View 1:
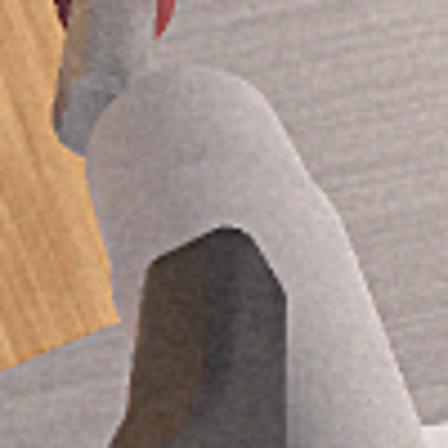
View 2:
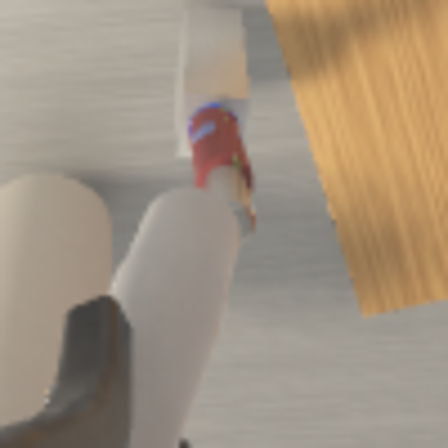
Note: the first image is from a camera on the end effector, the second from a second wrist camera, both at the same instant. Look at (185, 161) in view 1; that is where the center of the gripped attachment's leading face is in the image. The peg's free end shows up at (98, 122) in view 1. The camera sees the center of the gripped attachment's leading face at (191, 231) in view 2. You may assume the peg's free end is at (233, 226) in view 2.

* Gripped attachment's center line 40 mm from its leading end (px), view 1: (277, 384)
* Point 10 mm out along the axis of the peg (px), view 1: (90, 182)
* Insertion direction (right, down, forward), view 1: [-0.02, -0.29, 0.96]
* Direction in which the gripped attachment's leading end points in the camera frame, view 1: [-0.19, -0.16, 0.97]
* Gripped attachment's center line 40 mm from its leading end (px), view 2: (146, 366)
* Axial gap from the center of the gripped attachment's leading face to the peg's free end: 5.8 mm
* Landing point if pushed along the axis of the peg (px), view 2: (190, 219)
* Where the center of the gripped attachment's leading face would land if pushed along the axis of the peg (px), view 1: (187, 127)

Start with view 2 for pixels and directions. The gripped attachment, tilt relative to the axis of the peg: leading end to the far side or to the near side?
Near side

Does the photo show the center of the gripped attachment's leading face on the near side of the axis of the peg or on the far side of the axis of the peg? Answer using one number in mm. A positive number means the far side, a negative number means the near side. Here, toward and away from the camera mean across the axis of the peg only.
-2.2

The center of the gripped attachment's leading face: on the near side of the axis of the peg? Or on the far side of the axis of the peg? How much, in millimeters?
Near side, 2.2 mm

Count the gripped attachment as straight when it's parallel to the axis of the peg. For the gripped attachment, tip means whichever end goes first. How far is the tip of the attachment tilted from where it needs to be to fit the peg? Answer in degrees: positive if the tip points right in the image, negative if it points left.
+11°

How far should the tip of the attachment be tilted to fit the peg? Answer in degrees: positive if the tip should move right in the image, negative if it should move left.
-11°

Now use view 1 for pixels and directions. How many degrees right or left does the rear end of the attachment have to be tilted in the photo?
9° left.

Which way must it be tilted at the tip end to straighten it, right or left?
right
